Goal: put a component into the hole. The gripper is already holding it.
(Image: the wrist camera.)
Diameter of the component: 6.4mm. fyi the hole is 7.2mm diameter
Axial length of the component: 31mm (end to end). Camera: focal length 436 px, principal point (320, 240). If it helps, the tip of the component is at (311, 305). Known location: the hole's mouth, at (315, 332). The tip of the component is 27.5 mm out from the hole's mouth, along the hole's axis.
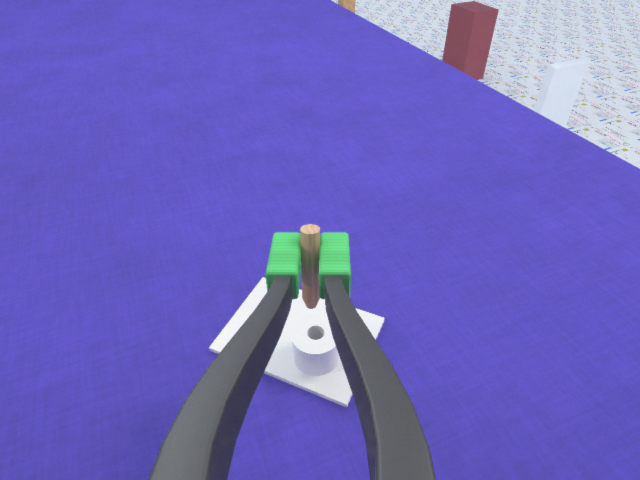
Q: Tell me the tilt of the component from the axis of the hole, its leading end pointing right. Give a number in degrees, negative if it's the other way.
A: -1

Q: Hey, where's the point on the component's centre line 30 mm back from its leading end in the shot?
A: (310, 232)

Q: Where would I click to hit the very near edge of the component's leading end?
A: (311, 309)

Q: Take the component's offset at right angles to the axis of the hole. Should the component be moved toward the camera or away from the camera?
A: away from the camera

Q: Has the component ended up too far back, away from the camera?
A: No

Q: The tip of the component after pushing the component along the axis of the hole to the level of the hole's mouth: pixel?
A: (313, 350)

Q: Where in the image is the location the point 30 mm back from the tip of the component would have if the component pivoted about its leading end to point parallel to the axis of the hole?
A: (308, 242)

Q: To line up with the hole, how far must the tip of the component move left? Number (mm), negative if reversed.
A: -1.3

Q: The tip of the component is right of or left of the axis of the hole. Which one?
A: left

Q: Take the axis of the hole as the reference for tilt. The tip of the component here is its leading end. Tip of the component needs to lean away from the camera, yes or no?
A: Yes

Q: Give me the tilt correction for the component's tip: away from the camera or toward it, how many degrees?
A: Away from the camera, 10°

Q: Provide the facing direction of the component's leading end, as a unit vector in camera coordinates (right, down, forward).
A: [0.00, 0.86, 0.52]
